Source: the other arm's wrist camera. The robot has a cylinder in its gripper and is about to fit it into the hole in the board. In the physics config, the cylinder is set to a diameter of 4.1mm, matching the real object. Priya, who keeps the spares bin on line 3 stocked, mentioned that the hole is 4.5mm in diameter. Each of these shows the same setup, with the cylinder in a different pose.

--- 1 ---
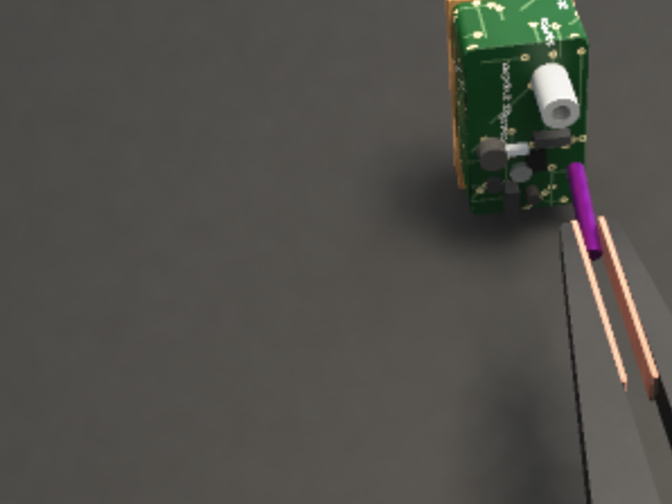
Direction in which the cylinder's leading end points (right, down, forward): [-0.04, -0.57, 0.82]

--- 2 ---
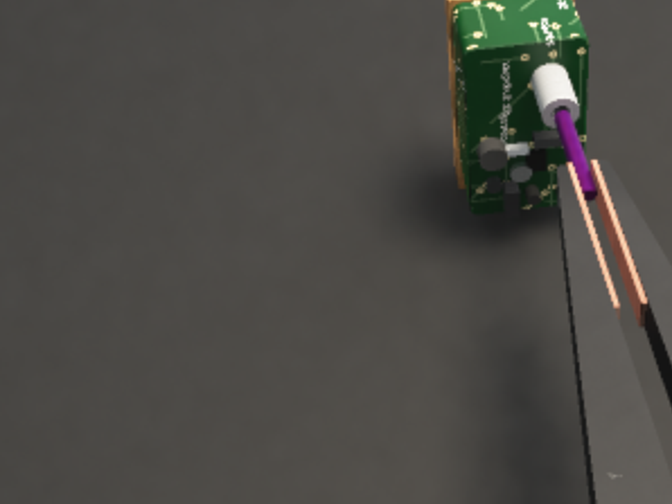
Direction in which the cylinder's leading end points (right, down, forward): [-0.13, -0.58, 0.80]

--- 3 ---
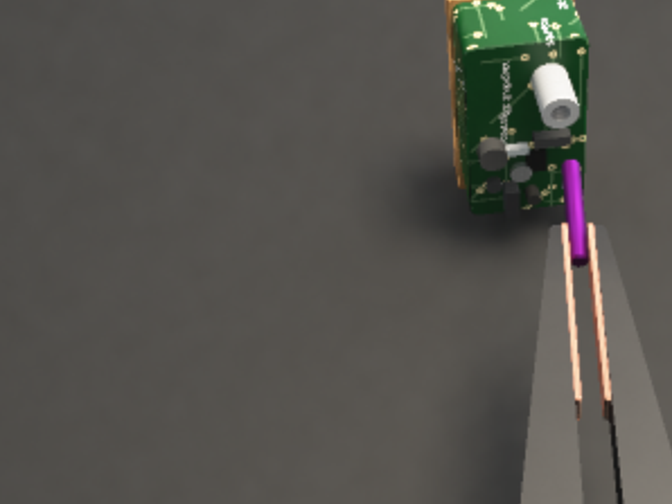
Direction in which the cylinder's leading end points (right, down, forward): [0.02, -0.65, 0.76]

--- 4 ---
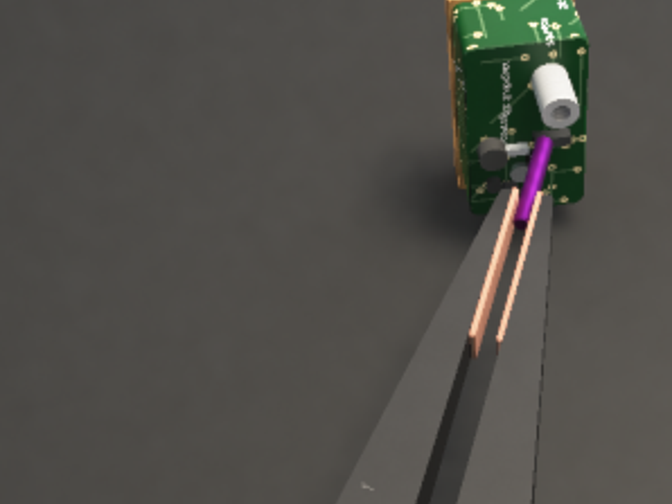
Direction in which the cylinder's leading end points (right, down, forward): [0.25, -0.59, 0.77]

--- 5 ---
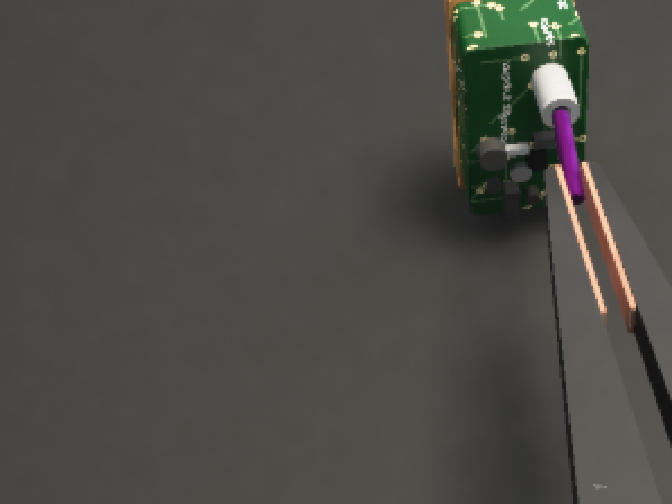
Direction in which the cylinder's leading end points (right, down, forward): [-0.04, -0.61, 0.79]
